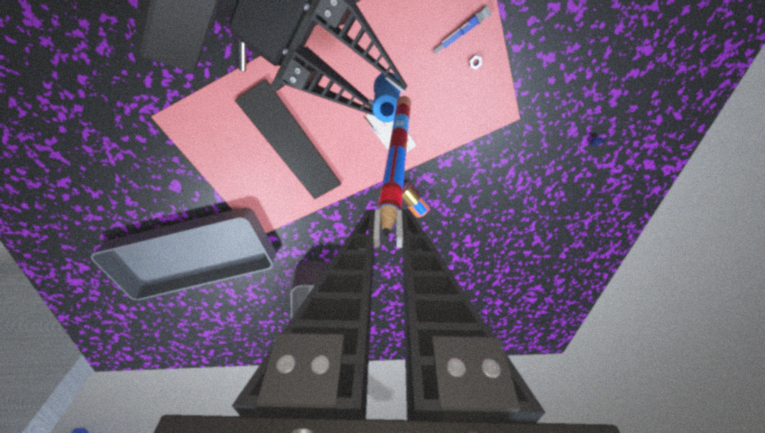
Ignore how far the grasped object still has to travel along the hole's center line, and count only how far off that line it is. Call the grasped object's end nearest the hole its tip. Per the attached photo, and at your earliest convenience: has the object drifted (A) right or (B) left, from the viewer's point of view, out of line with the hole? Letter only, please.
A
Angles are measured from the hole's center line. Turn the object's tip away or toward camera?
away
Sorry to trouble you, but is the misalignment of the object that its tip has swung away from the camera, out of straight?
No
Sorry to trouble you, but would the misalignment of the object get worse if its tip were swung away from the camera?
No
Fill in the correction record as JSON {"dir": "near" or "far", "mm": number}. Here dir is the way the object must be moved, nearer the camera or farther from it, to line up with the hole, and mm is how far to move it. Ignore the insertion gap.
{"dir": "far", "mm": 5}
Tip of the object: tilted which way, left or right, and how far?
5° to the right
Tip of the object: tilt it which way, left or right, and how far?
5° to the left
